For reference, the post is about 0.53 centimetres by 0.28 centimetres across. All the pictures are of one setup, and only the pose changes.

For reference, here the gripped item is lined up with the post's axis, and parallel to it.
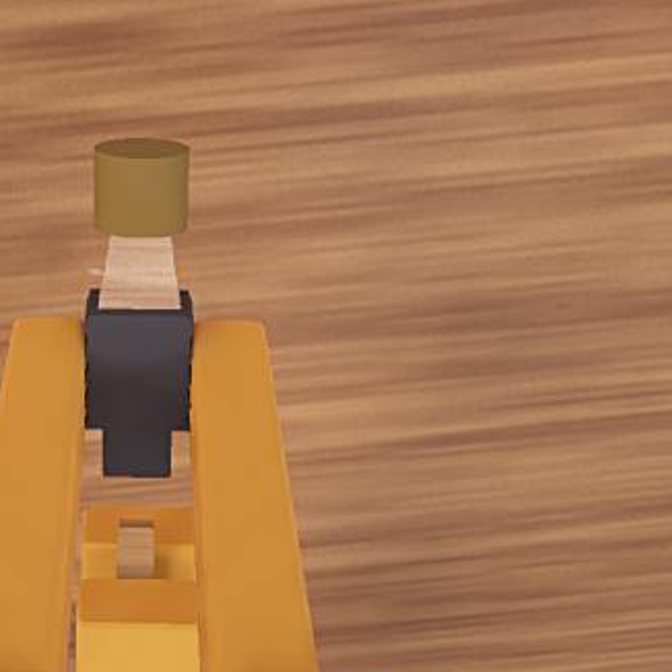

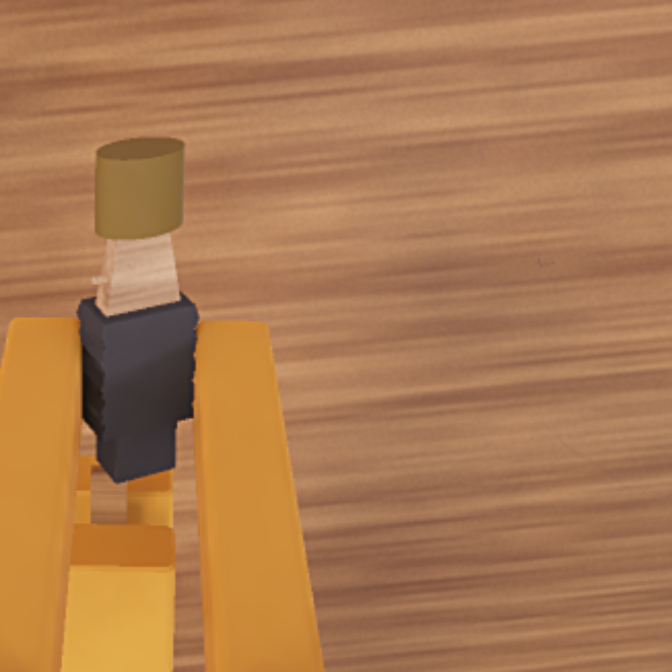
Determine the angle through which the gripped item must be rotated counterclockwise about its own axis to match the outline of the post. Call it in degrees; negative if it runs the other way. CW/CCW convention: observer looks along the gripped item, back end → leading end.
-27

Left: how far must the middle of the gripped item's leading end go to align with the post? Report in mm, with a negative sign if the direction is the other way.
+3.8

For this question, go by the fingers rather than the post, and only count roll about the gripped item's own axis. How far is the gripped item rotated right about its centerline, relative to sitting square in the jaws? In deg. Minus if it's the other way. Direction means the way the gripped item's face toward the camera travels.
+27

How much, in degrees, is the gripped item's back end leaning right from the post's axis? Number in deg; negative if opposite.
0

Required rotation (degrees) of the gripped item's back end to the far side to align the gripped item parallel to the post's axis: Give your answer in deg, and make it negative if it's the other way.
0

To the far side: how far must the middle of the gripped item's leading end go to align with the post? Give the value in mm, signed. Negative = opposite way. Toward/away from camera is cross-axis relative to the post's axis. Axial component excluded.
+2.0

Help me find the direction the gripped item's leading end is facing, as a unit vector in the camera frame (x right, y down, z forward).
[-0.01, 0.95, 0.32]

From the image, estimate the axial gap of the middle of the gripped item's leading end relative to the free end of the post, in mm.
2.1 mm

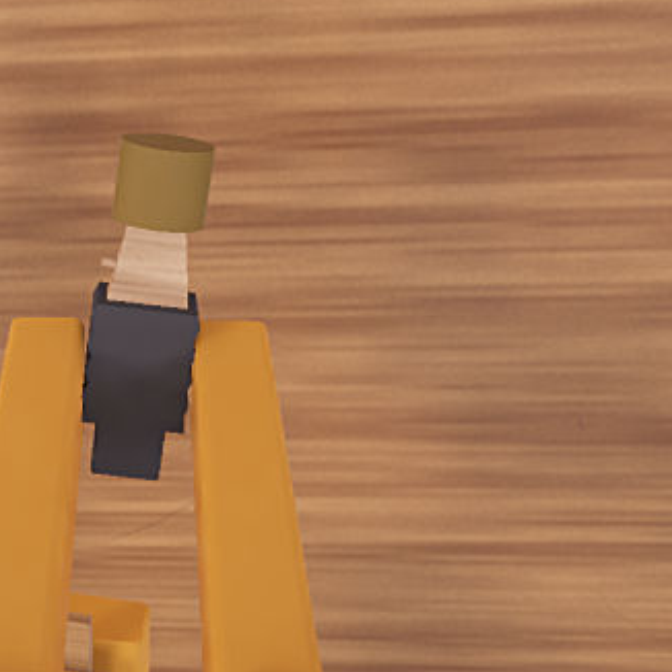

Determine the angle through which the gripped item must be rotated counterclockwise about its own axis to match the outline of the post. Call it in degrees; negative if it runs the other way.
-10

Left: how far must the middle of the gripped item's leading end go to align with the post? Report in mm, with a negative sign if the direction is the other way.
+7.3

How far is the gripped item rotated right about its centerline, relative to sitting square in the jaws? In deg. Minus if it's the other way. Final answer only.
0

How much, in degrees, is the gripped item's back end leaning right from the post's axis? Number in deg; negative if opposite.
+6

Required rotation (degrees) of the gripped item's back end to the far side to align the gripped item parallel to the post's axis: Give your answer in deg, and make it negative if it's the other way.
-4

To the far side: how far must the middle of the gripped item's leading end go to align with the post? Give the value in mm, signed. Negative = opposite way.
+0.7

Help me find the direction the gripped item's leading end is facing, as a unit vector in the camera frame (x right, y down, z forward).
[-0.12, 0.96, 0.26]

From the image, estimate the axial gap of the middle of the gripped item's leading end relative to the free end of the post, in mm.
26.6 mm

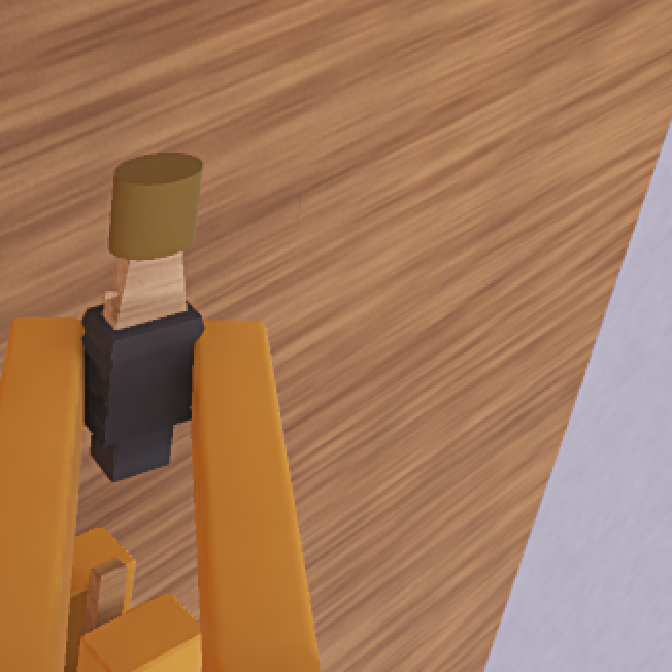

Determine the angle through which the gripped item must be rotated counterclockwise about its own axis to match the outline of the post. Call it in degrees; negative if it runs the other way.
+8

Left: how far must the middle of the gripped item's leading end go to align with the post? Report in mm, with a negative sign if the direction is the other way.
+1.2

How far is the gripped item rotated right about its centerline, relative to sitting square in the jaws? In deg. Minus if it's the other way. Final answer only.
+30

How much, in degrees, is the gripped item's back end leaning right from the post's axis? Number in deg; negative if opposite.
-1

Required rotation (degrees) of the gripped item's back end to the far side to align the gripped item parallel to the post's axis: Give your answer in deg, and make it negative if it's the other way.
+2

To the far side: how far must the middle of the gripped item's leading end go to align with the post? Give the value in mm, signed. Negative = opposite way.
+2.1

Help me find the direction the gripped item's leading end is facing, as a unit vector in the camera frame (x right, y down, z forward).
[-0.08, 0.89, 0.45]

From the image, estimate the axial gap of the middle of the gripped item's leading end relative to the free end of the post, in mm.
22.1 mm

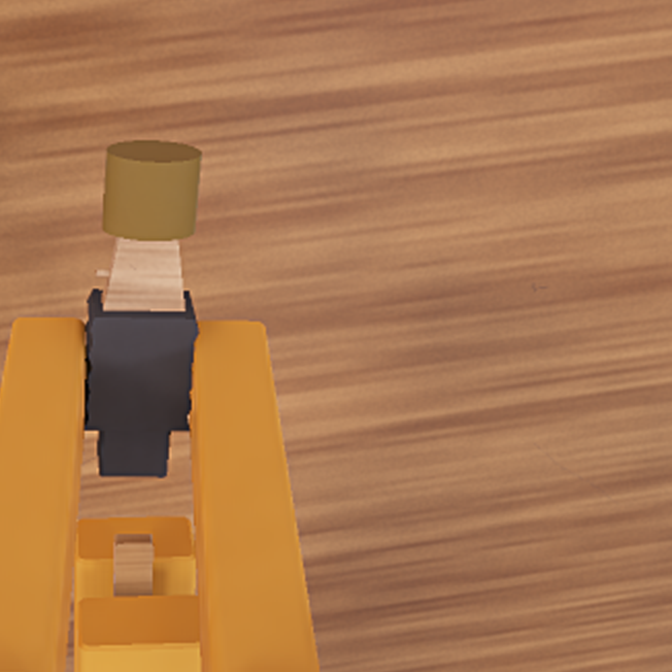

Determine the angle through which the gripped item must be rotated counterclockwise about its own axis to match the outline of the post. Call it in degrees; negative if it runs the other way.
-1

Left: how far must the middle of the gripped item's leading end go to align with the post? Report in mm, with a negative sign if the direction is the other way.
-0.5

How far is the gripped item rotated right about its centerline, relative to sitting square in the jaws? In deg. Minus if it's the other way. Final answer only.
+5

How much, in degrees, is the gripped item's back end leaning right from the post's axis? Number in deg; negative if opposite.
+3

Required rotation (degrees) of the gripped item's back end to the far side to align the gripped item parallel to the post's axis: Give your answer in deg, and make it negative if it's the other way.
0

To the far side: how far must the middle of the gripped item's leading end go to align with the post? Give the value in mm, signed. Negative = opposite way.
-7.4

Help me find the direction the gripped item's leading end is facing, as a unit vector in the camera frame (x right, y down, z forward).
[-0.06, 0.94, 0.34]

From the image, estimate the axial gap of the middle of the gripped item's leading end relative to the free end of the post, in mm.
7.1 mm
